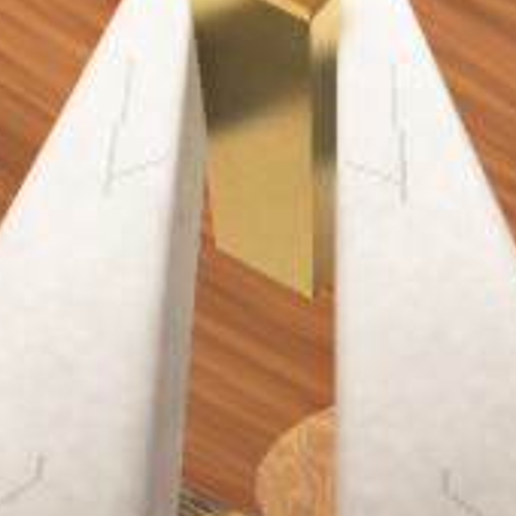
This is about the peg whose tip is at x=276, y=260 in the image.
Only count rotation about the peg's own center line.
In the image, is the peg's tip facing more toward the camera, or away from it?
away

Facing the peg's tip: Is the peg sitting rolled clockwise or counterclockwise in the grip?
counterclockwise
